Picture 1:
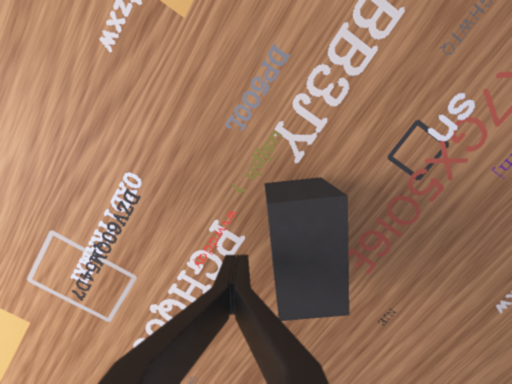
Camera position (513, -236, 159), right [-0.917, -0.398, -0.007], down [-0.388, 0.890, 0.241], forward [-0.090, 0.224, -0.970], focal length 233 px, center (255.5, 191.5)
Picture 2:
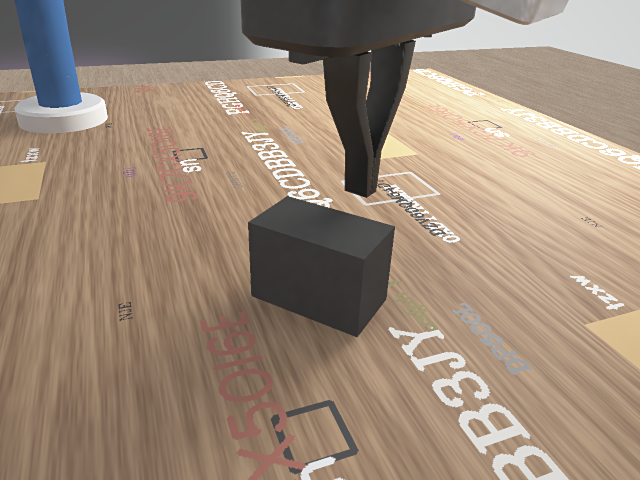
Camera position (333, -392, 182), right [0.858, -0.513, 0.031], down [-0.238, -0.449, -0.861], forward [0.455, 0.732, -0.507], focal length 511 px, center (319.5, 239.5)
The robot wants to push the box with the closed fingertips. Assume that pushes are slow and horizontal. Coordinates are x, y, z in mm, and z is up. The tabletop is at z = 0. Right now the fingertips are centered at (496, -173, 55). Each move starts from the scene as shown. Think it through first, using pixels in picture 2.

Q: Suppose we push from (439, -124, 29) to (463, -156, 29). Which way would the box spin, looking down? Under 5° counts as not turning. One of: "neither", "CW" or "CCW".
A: Center of mass: (320, 262)
Path: (238, 217) to (297, 230)
Looking along the push, its line passes 21 mm left of the center of mass.
Pushing on the left turns it clockwise.
Answer: CW

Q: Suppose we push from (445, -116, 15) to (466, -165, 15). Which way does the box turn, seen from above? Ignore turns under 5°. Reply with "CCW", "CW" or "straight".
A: Center of mass: (320, 262)
Path: (243, 229) to (308, 256)
Looking along the push, its line passes 14 mm left of the center of mass.
Pushing on the left turns it clockwise.
Answer: CW

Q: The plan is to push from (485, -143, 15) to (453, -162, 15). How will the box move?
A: Center of mass: (320, 262)
Path: (316, 232) to (287, 258)
Looking along the push, its line passes 26 mm right of the center of mass.
Pushing on the right turns it counterclockwise.
Answer: It slides, and turns counterclockwise by about 30° (seen from above).

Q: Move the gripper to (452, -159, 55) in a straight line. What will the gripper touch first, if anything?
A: Path of the gripper's tip: (360, 191) to (282, 196)
Height above the table: 55 mm to 55 mm
Nothing is in the way.
Answer: Nothing

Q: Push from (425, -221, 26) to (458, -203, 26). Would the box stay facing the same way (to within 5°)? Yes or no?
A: Center of mass: (320, 262)
Path: (292, 312) to (330, 274)
Looking along the push, its line passes 12 mm right of the center of mass.
Pushing on the right turns it counterclockwise.
Answer: No

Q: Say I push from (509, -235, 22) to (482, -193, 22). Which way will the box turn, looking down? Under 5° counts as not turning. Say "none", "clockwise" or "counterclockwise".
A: Center of mass: (320, 262)
Path: (441, 286) to (357, 262)
Looking along the push, its line passes 15 mm right of the center of mass.
Pushing on the right turns it counterclockwise.
Answer: counterclockwise
